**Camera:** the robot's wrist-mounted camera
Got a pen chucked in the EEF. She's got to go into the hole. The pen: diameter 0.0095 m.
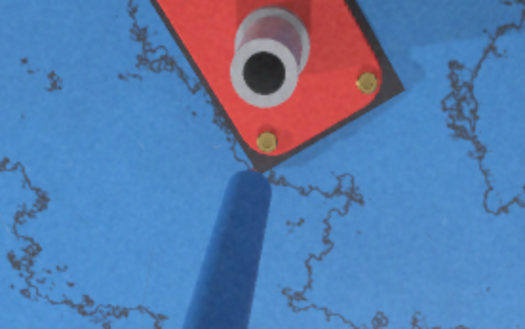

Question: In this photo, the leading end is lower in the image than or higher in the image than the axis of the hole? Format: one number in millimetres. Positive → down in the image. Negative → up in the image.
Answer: +16
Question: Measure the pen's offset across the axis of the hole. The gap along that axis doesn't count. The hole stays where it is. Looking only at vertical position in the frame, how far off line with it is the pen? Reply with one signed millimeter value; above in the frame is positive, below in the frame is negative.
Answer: -16 mm
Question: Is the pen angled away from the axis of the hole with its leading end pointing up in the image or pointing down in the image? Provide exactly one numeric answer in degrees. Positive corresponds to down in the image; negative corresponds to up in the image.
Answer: 0
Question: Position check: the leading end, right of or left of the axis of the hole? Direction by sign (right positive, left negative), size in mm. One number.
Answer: -1
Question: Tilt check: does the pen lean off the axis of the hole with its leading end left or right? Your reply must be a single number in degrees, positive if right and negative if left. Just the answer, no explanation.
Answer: 0
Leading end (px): [254, 169]
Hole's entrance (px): [264, 73]
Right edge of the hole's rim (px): [285, 73]
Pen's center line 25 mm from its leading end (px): [247, 199]
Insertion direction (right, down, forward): [-0.02, -0.41, 0.91]
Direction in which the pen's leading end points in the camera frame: [-0.02, -0.41, 0.91]
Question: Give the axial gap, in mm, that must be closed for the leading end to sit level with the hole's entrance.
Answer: Can't tell exactly from nearly end-on: about 9 to 40 mm. A look from the side would help.
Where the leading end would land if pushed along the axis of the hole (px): [261, 140]
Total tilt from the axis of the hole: 0°
